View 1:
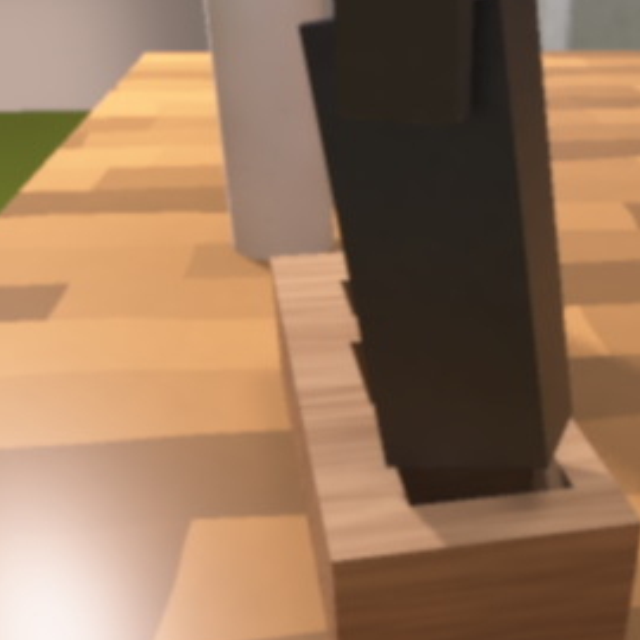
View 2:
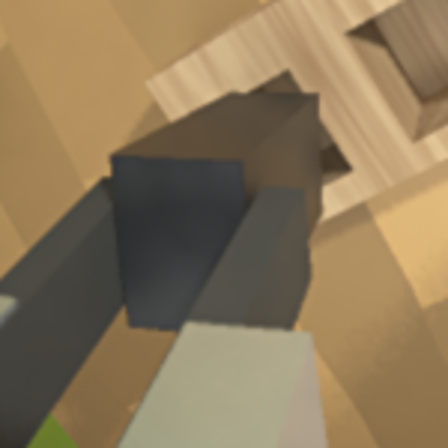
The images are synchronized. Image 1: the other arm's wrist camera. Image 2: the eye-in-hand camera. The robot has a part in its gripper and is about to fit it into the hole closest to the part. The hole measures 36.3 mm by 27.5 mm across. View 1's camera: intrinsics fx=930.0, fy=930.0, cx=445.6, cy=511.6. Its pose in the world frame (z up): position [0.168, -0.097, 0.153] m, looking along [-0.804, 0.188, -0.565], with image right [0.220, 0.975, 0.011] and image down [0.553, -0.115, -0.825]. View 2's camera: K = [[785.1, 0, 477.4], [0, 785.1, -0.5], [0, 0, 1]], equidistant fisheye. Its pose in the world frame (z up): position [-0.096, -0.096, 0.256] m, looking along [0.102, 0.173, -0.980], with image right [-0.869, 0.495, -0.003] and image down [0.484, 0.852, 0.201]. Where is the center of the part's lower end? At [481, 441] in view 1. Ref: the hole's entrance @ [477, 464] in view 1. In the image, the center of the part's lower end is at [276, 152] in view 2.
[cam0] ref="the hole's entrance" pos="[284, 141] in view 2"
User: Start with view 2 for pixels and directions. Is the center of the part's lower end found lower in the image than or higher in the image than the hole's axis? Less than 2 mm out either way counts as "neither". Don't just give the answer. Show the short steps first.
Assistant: Tip at [276, 152], hole at [284, 141]
Gap along the axis ≈ 6.5 mm
Pushed straight in, it lands at [281, 144]
Its miss has a component of 3.2 px toward the bottom of the picture
Scale that way ≈ 3.13 px/mm
Offset = 3.2 / 3.13 = 1.0 mm
Final answer: neither

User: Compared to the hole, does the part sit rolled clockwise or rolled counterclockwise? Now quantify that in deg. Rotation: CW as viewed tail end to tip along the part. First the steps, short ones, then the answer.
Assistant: Across its tip, its midline runs from [274, 93] to [279, 209]
Matched to the hole, that would run from [246, 101] to [307, 202]
So it's rolled about 30° clockwise
Final answer: clockwise, 30°

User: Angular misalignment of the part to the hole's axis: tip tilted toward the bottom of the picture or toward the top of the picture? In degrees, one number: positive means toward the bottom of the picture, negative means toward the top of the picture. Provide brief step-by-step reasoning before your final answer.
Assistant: Tip at [276, 152]
50 mm back along its center line: [230, 199]
If it were straight, that would be at [225, 233]
The difference has a component of 33.7 px toward the top of the picture
At about 3.87 px/mm, that's 33.7 / 3.87 = 8.7 mm
Its tail end leans asin(8.7 / 50) = 10° that way, so its tip points toward the bottom of the picture
Final answer: 10

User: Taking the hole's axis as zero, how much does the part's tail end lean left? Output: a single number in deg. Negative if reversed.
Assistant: -2

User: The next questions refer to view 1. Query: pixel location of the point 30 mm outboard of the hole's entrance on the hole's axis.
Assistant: [481, 339]

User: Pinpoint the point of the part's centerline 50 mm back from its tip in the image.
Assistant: [449, 208]

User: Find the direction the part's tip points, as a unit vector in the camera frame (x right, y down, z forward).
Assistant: [0.14, 0.86, 0.49]

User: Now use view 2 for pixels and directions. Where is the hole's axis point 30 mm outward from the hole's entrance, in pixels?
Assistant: [257, 183]

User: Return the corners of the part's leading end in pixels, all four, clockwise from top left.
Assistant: [231, 93], [318, 94], [322, 210], [237, 207]

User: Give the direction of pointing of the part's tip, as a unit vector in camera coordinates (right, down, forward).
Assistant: [-0.03, -0.03, 1.00]

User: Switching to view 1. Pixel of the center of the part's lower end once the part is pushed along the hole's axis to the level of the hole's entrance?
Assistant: [480, 466]

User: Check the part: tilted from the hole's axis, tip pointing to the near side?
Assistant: yes

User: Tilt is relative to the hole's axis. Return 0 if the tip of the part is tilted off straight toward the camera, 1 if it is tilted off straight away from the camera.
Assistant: 0
